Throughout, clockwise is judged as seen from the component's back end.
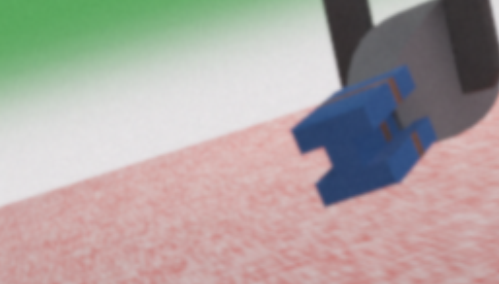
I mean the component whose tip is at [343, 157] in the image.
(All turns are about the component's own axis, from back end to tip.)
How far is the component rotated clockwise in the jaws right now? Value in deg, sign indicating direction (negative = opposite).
5

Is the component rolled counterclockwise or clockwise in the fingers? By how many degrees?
clockwise, 5 degrees

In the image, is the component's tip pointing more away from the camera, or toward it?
toward
